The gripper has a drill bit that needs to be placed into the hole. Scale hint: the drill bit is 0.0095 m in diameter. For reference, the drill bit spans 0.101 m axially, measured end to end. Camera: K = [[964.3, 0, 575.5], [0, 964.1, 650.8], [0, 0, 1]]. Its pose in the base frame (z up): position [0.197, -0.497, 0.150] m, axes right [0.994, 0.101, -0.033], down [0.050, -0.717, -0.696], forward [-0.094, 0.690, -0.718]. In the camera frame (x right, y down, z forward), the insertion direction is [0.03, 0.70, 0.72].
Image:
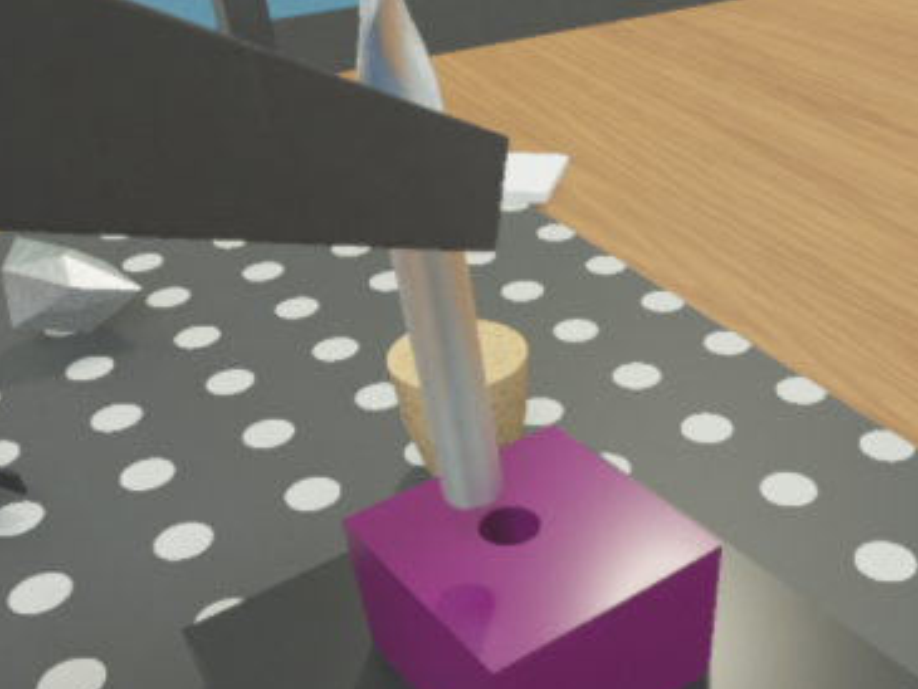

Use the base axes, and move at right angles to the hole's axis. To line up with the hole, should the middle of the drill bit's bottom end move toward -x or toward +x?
+x
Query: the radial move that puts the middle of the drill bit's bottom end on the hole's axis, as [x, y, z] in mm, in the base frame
[3.6, 7.1, 0.0]
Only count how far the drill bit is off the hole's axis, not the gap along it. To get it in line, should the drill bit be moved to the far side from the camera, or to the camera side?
To the far side from the camera, 6.1 mm.
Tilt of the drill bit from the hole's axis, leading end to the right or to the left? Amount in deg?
Right, 3°
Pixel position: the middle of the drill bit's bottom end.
(474, 494)
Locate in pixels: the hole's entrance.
(509, 525)
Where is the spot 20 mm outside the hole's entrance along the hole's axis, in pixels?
(498, 424)
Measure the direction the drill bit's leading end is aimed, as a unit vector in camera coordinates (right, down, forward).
[0.07, 0.68, 0.73]
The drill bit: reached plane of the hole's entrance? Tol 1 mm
No
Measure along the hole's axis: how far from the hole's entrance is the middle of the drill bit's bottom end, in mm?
11.7 mm
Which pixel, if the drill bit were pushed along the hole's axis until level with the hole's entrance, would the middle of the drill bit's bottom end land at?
(481, 551)
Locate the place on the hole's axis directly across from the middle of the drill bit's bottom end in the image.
(503, 468)
